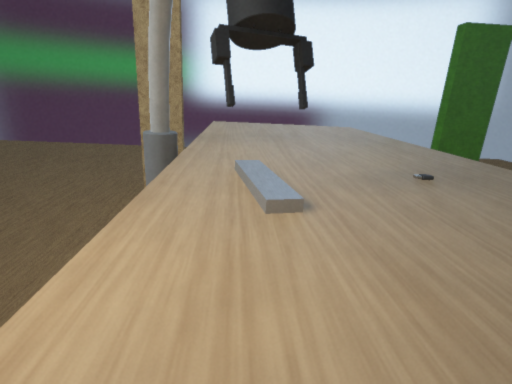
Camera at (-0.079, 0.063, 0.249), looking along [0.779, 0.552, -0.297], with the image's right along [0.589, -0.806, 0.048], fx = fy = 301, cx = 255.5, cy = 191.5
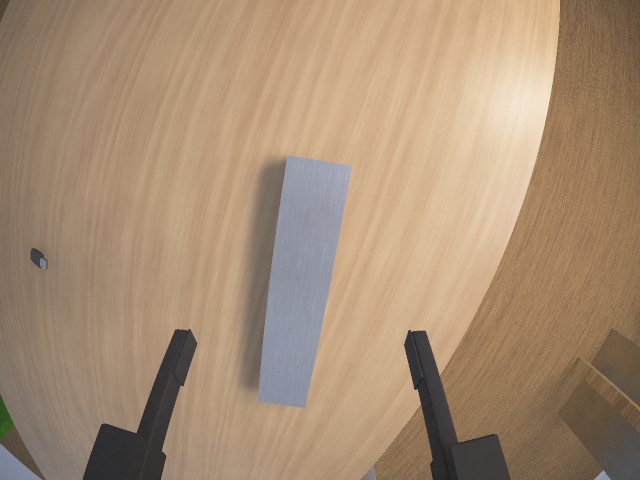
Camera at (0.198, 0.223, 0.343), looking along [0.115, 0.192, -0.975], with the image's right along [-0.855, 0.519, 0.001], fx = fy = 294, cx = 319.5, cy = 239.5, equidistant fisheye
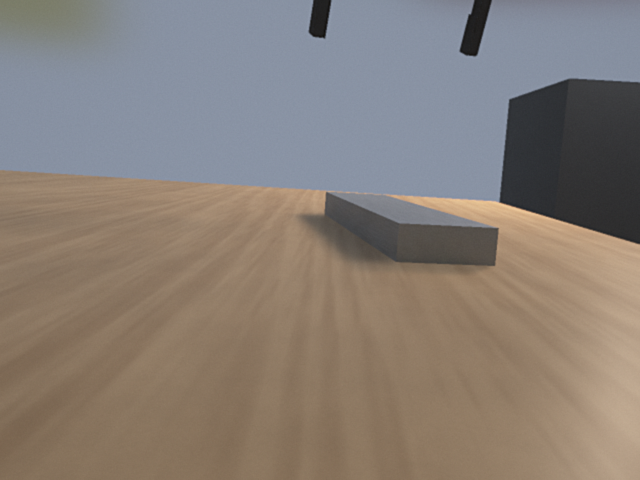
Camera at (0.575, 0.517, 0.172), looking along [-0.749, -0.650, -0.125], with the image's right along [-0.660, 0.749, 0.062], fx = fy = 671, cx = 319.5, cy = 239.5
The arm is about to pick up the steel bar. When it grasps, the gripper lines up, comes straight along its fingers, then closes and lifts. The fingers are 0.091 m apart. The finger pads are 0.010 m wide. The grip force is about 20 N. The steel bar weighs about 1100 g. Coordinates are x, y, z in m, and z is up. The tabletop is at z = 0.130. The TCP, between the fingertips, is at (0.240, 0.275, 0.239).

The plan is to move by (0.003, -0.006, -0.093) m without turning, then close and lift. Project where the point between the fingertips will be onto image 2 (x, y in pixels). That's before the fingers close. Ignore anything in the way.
(298, 265)

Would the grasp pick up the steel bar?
No
